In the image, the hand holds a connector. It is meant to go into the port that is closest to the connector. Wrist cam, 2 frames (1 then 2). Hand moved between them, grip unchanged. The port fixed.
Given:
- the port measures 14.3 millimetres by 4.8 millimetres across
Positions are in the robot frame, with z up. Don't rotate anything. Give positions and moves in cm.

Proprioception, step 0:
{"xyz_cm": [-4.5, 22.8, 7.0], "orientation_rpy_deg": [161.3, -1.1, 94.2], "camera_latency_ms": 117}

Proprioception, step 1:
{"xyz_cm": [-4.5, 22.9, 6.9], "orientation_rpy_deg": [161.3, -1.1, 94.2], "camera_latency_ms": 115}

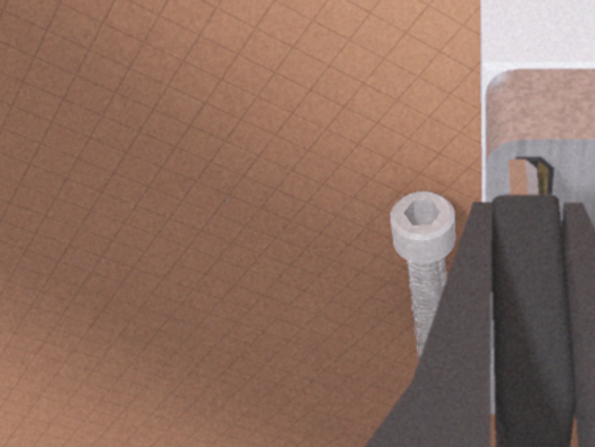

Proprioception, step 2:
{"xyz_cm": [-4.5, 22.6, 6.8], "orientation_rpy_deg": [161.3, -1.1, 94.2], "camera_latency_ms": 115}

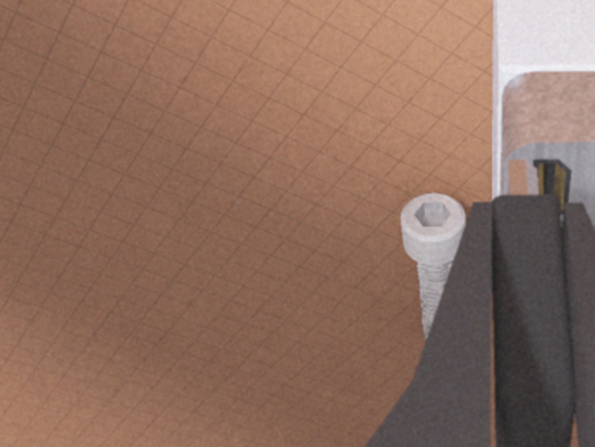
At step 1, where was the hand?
[-4.5, 22.9, 6.9]
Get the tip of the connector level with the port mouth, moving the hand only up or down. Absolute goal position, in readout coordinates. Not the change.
[-4.5, 22.6, 5.9]
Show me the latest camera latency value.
115 ms
